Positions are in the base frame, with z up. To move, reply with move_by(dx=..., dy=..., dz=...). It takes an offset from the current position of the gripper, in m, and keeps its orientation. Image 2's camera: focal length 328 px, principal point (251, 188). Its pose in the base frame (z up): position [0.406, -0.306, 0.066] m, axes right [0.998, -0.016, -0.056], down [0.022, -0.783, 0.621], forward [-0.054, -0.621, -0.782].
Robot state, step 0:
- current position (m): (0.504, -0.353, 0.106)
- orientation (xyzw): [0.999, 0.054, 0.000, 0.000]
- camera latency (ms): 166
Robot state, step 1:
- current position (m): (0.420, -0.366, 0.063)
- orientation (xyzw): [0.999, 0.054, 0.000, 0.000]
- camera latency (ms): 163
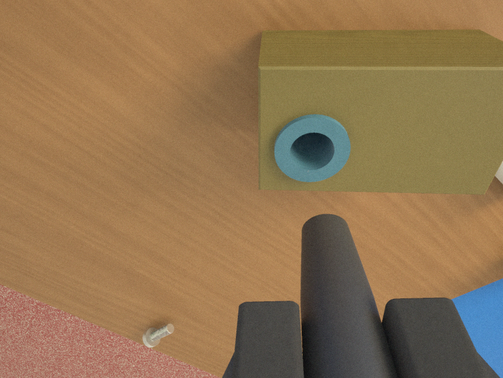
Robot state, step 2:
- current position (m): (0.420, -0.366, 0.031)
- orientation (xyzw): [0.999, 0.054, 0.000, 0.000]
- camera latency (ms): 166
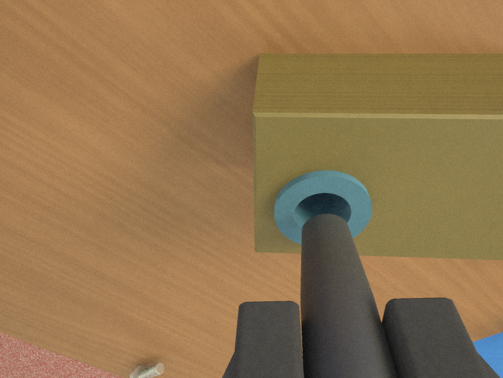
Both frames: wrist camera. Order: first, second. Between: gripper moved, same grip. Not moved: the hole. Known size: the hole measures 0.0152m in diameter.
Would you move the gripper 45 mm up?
move_by(dx=0.000, dy=0.000, dz=0.045)

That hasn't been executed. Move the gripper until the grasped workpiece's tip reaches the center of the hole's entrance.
move_by(dx=0.000, dy=0.000, dz=-0.006)

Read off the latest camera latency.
166 ms
